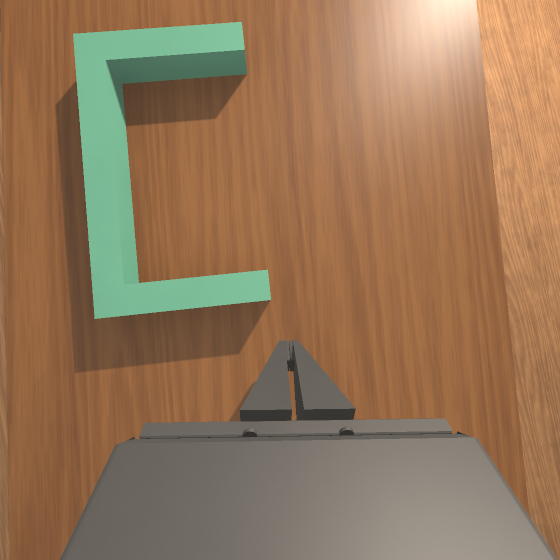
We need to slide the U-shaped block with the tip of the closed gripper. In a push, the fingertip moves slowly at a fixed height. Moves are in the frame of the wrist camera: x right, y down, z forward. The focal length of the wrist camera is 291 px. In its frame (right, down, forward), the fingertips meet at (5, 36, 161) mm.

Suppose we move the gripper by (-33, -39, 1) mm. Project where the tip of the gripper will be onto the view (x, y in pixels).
(229, 274)

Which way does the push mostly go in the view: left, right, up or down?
up

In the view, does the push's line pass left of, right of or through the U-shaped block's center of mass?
Through it

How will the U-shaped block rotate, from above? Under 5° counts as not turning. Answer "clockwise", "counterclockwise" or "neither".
neither
